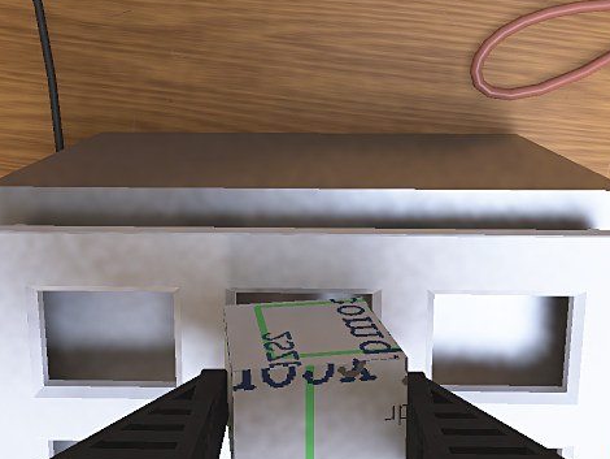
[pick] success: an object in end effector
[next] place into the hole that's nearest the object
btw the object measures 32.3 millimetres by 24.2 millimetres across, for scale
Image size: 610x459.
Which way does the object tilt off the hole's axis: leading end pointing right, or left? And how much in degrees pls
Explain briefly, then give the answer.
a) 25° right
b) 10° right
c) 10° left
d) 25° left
Leading end at (294, 351)
30 mm back along its center line: (318, 417)
If it were straight, that would be at (289, 426)
The difference has a component of 28.9 px right
At about 5.31 px/mm, that's 28.9 / 5.31 = 5.4 mm
Its tail end leans asin(5.4 / 30) = 10° that way, so its leading end points left
So: c
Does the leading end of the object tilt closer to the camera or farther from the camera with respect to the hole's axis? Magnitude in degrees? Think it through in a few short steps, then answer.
Leading end at (294, 351)
30 mm back along its center line: (318, 417)
If it were straight, that would be at (289, 426)
The difference has a component of 8.8 px closer to the camera
At about 4.86 px/mm, that's 8.8 / 4.86 = 1.8 mm
Its tail end leans asin(1.8 / 30) = 3° that way, so its leading end points farther from the camera
So: Farther, 3°
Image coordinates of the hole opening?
(303, 345)
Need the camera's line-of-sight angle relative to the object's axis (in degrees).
25°
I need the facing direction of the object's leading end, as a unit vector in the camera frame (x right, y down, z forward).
[-0.16, -0.12, 0.98]
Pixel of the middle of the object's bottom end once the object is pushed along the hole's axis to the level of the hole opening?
(294, 342)
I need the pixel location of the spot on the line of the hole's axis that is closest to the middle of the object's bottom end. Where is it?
(302, 354)
